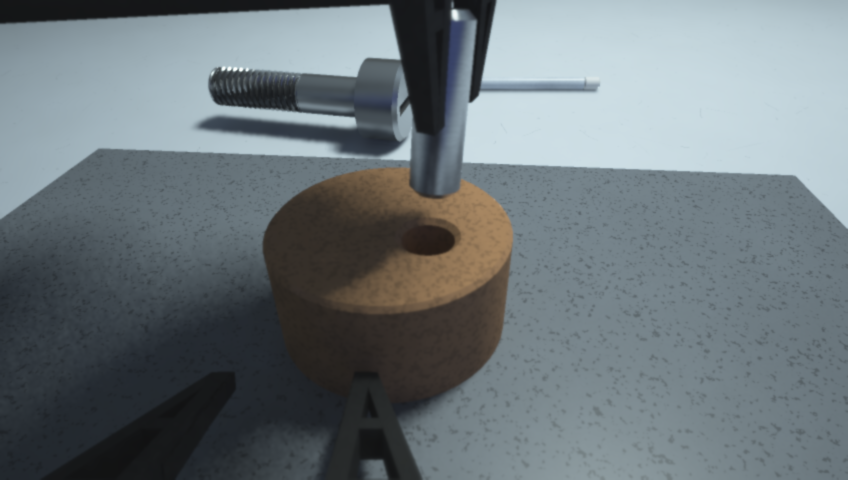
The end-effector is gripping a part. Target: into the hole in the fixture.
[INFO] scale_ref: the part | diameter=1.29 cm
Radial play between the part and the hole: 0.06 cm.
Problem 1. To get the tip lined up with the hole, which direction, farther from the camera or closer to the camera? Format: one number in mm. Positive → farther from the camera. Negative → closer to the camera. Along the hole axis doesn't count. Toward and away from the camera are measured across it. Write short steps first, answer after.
Tip at (434, 192), hole at (428, 235)
Gap along the axis ≈ 11.0 mm
Pushed straight in, it lands at (433, 227)
Its miss has a component of 7.9 px farther from the camera
Scale that way ≈ 2.18 px/mm
Offset = 7.9 / 2.18 = 3.6 mm
Final answer: -3.6
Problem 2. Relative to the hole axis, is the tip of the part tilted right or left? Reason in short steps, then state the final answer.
Tip at (434, 192)
10 mm back along its center line: (436, 153)
If it were straight, that would be at (434, 156)
The difference has a component of 2.8 px right
At about 4.11 px/mm, that's 2.8 / 4.11 = 0.7 mm
Its rear end leans asin(0.7 / 10) = 4° that way, so its tip points left
Final answer: left
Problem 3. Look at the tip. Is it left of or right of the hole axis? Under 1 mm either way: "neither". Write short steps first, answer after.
Tip at (434, 192), hole at (428, 235)
Gap along the axis ≈ 11.0 mm
Pushed straight in, it lands at (433, 227)
Its miss has a component of 5.9 px right
Scale that way ≈ 3.8 px/mm
Offset = 5.9 / 3.8 = 1.6 mm
Final answer: right
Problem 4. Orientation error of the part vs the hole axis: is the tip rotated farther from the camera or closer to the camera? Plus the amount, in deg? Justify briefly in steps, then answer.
If it were straight, the part would be seen about 59° from end-on
It's seen about 69° from end-on
Its rear end leans 69 - 59 = 10° farther from the camera, so its tip points closer to the camera
Final answer: closer, 10 degrees
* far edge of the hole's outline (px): (428, 220)
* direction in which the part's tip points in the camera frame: [-0.06, 0.89, 0.45]
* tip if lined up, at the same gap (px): (427, 199)
